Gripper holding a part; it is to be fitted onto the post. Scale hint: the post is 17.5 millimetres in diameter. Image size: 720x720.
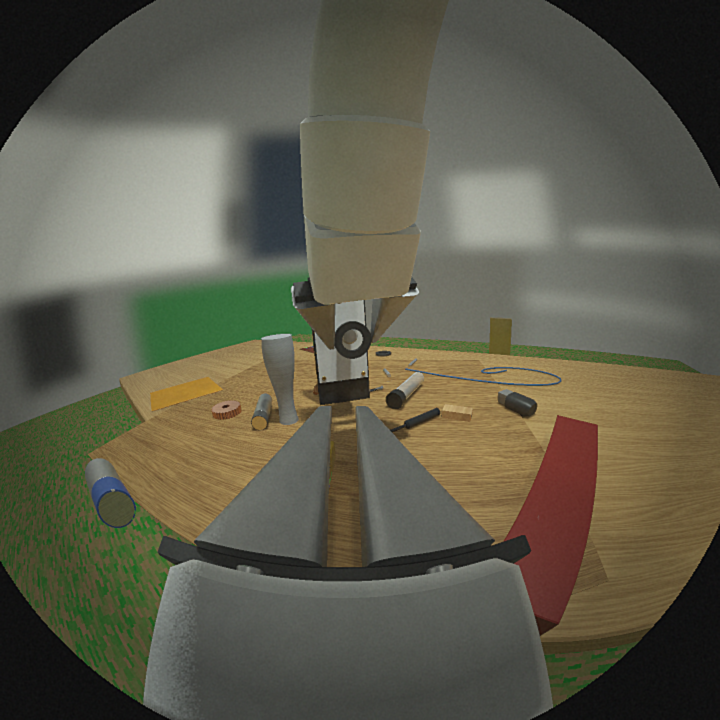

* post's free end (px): (349, 336)
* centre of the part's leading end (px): (352, 339)
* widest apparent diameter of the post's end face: 13 px
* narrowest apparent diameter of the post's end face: 13 px
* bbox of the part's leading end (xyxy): [333, 320, 370, 357]
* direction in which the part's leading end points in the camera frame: [-0.19, -0.24, 0.95]
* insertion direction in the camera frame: [-0.20, -0.22, 0.95]
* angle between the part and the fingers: 53°
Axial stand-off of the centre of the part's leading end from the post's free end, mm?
Can't tell exactly from nearly end-on: roughly 4 to 30 mm. A look from the side would settle it.
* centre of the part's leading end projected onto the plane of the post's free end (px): (346, 335)
